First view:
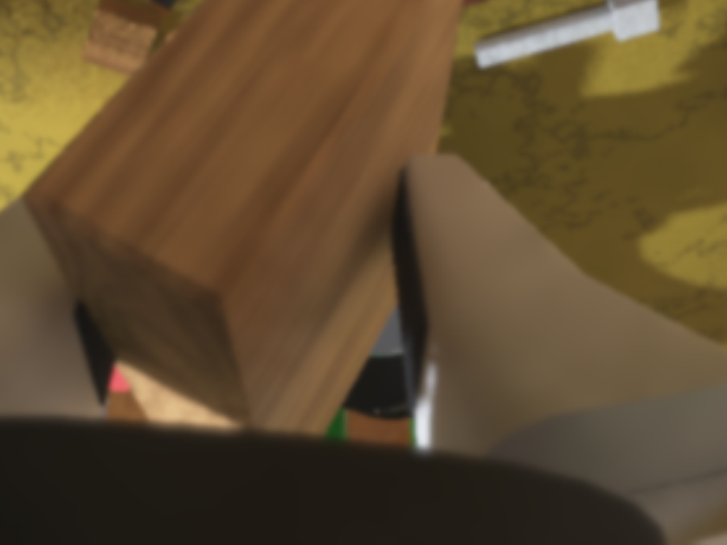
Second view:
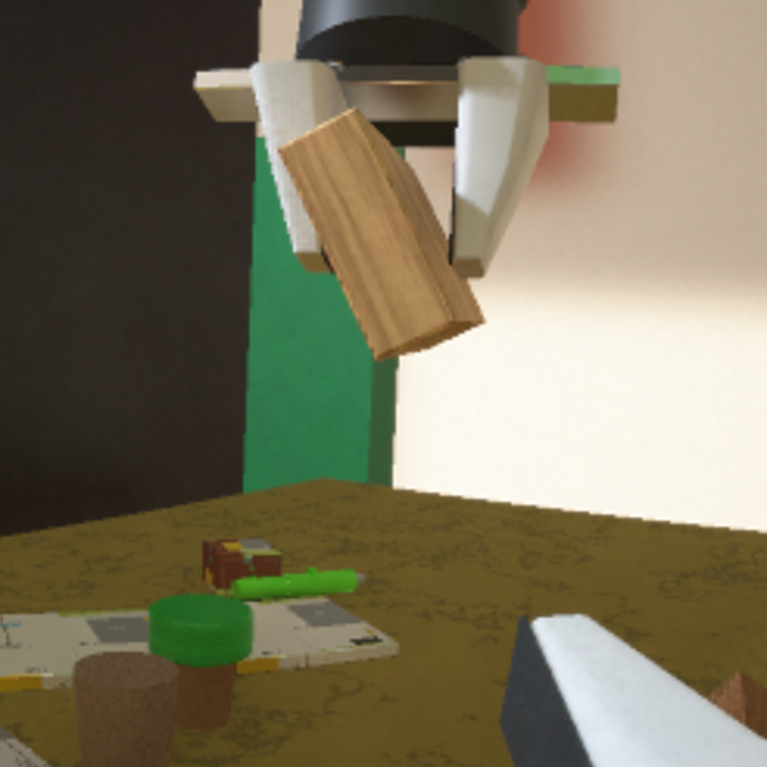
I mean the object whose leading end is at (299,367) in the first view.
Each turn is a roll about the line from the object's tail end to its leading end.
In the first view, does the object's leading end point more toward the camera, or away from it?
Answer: away

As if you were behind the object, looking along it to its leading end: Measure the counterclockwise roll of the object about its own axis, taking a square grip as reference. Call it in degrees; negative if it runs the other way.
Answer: -28
